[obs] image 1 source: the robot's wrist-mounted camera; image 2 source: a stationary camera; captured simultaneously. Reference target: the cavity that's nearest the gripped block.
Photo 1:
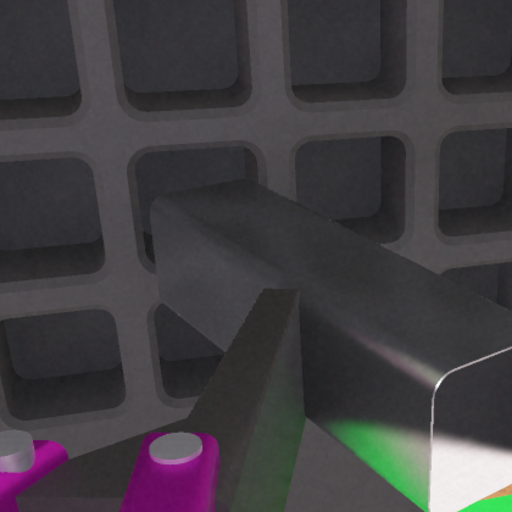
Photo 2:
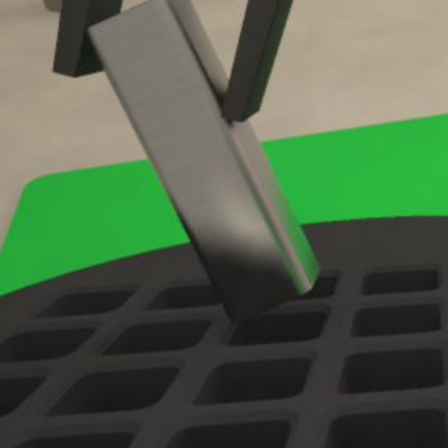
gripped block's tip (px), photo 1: [209, 242]
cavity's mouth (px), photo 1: [202, 209]
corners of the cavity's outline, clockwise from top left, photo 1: [133, 155], [257, 146], [264, 258], [148, 270]
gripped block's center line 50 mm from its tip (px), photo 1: [375, 348]
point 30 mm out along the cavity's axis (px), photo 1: [223, 268]
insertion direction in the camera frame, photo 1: [-0.31, -0.43, 0.85]
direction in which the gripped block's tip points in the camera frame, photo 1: [-0.63, -0.38, 0.68]
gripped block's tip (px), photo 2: [278, 295]
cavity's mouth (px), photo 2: [278, 323]
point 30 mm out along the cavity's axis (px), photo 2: [266, 202]
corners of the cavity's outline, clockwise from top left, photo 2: [242, 311], [327, 305], [317, 337], [222, 344]
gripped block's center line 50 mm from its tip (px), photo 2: [186, 110]
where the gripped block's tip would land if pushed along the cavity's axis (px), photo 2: [280, 317]
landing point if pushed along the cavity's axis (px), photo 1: [205, 231]
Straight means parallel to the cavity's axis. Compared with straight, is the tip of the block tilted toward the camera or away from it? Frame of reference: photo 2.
The tip is tilted 6° toward the camera.
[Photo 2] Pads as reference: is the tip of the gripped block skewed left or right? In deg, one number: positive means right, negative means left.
40
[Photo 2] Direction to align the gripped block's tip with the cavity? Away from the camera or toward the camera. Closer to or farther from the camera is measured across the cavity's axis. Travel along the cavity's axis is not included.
toward
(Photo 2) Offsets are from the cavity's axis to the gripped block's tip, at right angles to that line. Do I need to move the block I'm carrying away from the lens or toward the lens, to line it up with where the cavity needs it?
I need to move it toward the lens.
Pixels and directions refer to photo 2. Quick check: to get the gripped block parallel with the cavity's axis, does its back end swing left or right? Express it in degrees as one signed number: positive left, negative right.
-20
